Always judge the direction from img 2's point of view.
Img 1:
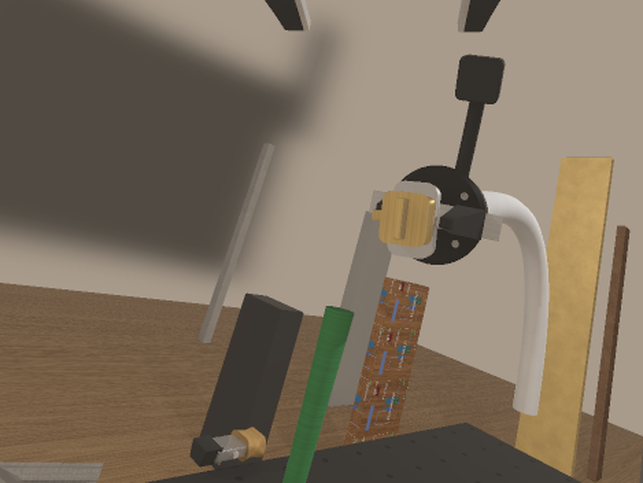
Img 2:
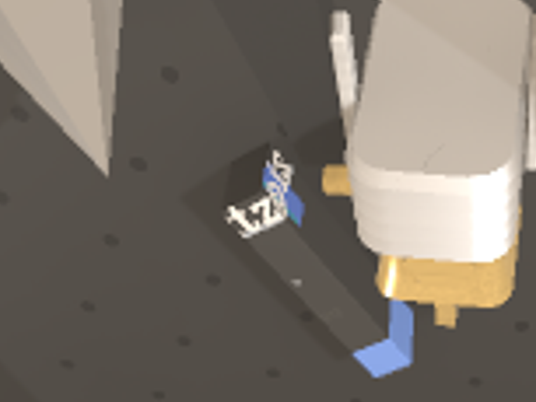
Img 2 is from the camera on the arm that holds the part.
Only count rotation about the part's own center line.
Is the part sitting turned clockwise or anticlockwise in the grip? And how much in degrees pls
clockwise, 6°

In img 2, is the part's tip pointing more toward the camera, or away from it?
away

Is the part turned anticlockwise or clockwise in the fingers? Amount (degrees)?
clockwise, 6°
